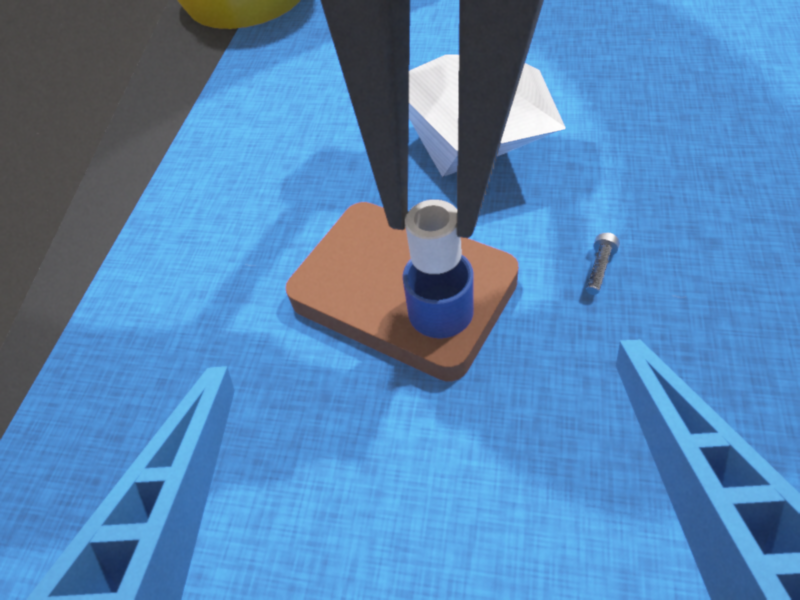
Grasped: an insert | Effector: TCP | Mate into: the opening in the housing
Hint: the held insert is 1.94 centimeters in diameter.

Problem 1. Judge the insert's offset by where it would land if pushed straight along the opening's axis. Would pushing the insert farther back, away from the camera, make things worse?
No
